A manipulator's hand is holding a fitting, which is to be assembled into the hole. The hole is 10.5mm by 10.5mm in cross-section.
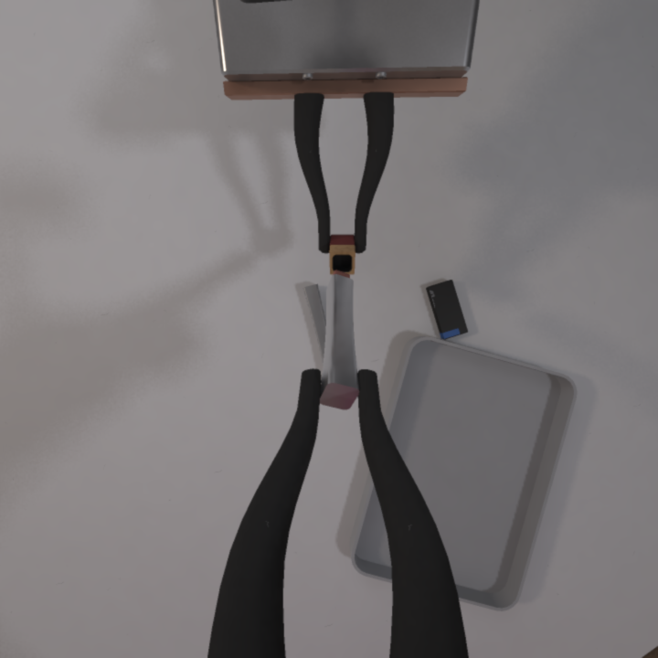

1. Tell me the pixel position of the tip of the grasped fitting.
(339, 278)
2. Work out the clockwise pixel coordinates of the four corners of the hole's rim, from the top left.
(332, 255), (351, 255), (351, 271), (333, 271)
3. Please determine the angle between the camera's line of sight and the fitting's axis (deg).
30°
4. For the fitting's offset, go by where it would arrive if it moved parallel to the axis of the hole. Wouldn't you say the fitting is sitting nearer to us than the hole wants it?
No
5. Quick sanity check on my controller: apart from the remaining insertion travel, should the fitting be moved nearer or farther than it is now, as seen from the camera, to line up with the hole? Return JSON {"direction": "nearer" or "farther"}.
{"direction": "nearer"}
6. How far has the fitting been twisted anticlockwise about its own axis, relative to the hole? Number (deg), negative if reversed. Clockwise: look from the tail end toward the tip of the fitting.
-20
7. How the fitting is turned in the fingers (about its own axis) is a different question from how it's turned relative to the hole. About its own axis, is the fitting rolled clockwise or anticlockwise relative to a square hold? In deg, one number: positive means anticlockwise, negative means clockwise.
-20
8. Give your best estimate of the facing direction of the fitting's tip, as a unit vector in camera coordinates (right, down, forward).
[0.03, -0.63, 0.77]
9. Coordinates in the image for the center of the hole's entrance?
(342, 263)
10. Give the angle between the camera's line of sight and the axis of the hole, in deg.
28°
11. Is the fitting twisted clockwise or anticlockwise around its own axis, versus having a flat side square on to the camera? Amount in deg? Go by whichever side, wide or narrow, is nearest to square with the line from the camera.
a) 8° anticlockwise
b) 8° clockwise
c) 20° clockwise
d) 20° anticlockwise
c
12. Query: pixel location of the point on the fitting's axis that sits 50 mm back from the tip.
(339, 339)
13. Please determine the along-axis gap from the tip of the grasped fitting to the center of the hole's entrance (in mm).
12.8 mm
